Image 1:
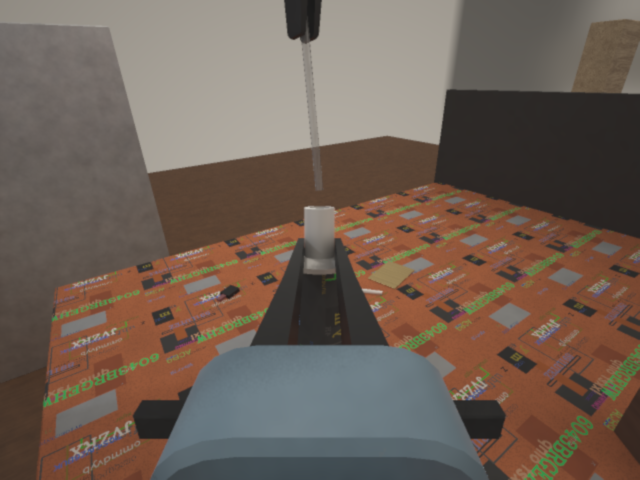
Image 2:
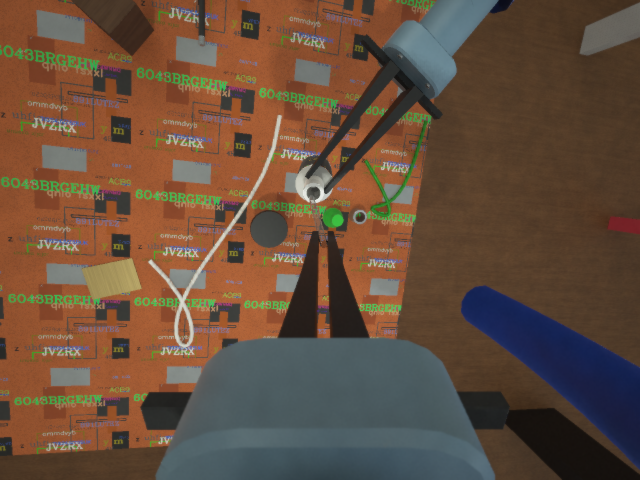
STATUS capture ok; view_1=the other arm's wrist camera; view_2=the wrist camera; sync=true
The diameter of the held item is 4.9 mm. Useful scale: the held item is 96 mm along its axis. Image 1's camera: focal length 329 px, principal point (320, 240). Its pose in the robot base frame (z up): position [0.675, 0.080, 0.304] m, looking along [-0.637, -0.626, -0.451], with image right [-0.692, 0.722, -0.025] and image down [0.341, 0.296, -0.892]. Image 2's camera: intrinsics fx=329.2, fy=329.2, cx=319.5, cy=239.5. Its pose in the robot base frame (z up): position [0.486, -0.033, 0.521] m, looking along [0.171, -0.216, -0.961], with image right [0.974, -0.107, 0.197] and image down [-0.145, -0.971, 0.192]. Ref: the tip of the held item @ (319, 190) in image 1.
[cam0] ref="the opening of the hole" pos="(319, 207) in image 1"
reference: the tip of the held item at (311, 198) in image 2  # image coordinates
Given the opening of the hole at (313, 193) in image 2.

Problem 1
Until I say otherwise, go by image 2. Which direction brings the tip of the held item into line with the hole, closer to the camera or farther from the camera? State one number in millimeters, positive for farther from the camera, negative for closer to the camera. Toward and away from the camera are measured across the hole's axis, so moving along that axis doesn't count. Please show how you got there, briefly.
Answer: Image 2: tip at (311, 198), hole at (313, 193)
Image 1: tip at (319, 190), hole at (319, 207)
Let g be the gap along the axis, d the offset away from image 2's camera, and s the offset to the right in image 2
s ≈ -1.2 mm
In image 2 it looks 4.4 mm out along the axis: 0.26 g + 0.97 d + 0.01 s = 4.4
In image 1 it looks 10.7 mm out along the axis: 1.0 g + 0.07 d - 0.05 s = 10.7
Solving: g = 10.5 mm, d = 1.7 mm
=> -1.7
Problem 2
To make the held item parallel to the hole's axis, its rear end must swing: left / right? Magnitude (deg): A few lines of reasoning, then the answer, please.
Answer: Tip at (311, 198)
50 mm back along its center line: (316, 218)
If it were straight, that would be at (309, 216)
The difference has a component of 7.4 px right
At about 1.37 px/mm, that's 7.4 / 1.37 = 5.4 mm
Its rear end leans asin(5.4 / 50) = 6° that way, so its tip points left
=> left, 6°
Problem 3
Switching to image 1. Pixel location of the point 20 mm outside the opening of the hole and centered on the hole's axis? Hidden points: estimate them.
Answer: (319, 174)
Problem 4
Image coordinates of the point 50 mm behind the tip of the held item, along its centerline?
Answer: (311, 105)
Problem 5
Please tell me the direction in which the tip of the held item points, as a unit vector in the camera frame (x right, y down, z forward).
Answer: [0.09, 0.97, 0.24]
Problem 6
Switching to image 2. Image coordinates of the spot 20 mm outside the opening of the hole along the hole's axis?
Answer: (312, 199)
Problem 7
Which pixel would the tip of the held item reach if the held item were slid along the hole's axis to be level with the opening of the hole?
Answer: (311, 195)
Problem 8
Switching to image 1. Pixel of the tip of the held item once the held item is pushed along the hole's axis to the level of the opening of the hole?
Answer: (319, 207)
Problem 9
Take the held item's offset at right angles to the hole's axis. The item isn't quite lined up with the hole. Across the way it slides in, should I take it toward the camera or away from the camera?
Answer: toward
